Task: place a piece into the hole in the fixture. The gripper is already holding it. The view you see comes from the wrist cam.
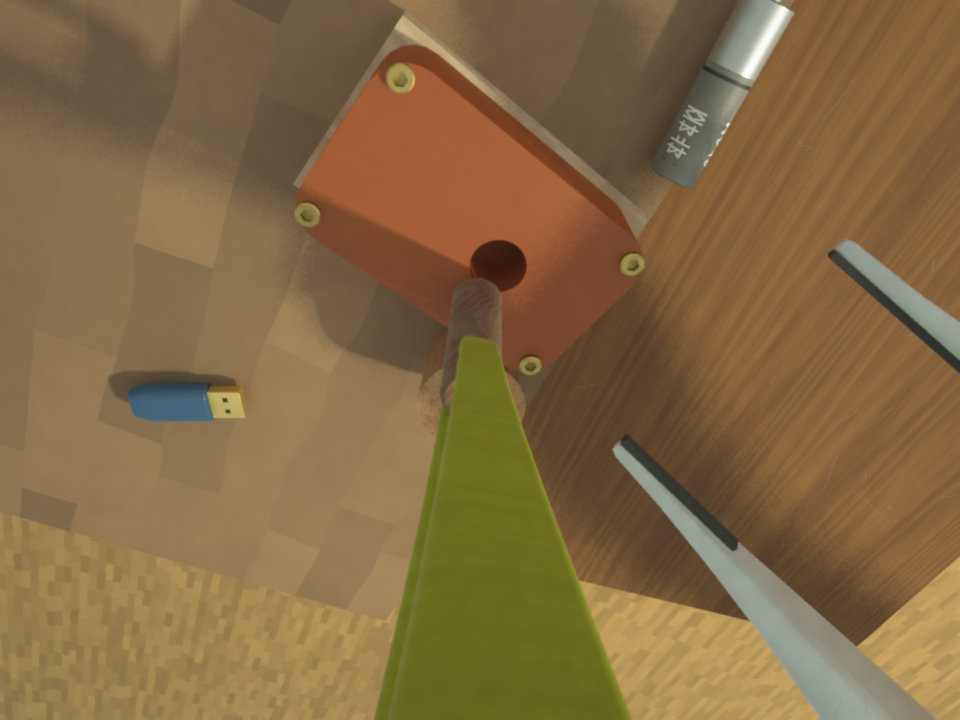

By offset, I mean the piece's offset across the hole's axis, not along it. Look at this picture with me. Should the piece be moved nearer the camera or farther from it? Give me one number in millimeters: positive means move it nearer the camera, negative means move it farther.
+9 mm
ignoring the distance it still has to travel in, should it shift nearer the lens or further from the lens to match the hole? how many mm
nearer the lens, 9 mm
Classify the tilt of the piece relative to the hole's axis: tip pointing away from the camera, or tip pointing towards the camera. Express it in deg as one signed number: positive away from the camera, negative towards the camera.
2.2
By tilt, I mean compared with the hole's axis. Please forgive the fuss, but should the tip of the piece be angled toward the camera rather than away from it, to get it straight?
Yes
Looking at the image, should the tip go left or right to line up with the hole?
right
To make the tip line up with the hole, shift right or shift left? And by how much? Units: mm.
right, 6 mm
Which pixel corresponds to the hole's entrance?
(498, 266)
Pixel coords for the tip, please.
(477, 298)
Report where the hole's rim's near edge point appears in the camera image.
(497, 239)
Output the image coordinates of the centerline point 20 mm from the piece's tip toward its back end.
(474, 332)
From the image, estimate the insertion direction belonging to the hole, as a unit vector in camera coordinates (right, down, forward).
[0.00, -0.56, 0.83]
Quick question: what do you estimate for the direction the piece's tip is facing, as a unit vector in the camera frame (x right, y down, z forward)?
[0.04, -0.52, 0.85]
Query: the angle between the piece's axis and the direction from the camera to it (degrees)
26.2 degrees
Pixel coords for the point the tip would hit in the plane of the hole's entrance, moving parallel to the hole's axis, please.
(477, 295)
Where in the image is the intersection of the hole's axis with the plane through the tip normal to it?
(498, 269)
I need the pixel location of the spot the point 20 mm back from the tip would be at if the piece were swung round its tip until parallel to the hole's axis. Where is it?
(477, 335)
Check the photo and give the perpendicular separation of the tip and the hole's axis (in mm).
11 mm
